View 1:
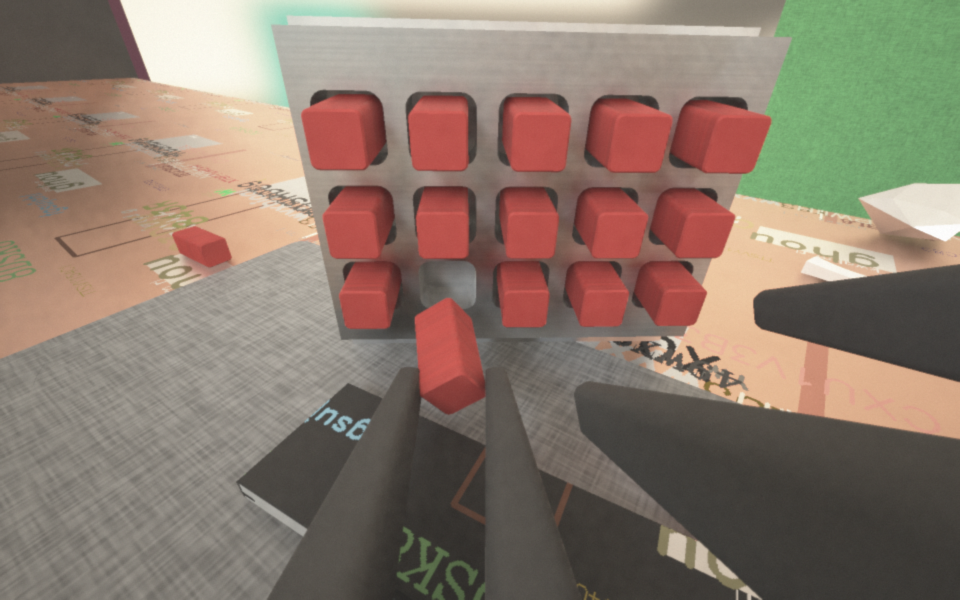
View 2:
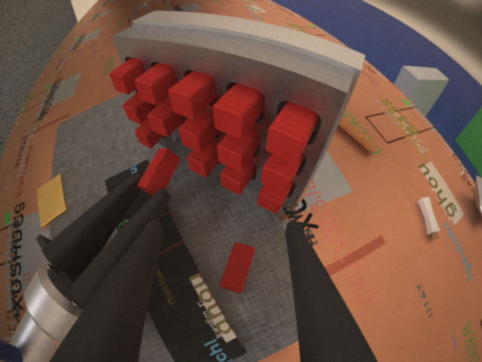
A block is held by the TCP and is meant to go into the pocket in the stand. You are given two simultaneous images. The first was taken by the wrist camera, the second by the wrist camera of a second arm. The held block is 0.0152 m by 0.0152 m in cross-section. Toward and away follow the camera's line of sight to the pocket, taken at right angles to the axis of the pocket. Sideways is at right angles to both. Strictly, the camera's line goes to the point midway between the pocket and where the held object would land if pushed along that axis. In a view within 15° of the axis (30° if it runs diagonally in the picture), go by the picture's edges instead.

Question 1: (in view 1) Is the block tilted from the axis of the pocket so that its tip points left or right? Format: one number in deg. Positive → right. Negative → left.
-9
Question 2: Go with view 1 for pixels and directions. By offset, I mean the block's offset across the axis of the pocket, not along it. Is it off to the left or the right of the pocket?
left
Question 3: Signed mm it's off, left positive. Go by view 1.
0.6 mm
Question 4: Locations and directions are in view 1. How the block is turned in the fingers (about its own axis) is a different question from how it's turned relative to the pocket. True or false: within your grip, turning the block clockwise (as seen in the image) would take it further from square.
False
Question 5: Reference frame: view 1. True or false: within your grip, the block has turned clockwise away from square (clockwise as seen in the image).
False
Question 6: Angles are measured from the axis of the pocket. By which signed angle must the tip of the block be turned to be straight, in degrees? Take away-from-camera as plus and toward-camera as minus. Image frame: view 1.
+8°
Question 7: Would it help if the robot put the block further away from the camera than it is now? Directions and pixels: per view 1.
No
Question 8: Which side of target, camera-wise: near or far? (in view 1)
Far.
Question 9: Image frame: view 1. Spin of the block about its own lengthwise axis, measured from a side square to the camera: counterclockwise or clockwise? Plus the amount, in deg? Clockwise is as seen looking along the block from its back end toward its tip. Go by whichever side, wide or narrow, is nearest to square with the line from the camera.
29° counterclockwise
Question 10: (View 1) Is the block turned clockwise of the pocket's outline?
No.
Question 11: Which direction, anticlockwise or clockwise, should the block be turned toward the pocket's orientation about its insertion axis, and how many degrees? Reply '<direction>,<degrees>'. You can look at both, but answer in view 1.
clockwise,33
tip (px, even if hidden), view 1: (443, 318)
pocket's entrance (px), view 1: (447, 286)
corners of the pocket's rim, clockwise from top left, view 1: (417, 261), (476, 261), (475, 308), (421, 309)
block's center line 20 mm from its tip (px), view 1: (450, 362)
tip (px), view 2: (169, 153)
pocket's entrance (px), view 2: (180, 138)
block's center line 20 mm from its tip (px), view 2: (156, 176)
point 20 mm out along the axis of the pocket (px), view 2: (163, 156)
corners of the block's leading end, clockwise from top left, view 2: (158, 149), (167, 147), (181, 158), (171, 159)
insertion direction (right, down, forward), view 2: [0.50, -0.74, 0.45]
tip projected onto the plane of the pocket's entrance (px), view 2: (180, 141)
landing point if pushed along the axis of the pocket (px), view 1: (445, 297)
